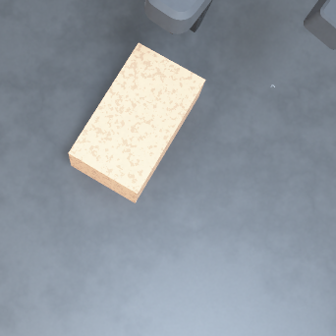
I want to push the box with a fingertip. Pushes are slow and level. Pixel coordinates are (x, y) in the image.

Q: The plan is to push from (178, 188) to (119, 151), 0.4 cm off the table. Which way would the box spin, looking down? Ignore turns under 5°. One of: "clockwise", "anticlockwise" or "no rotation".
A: clockwise
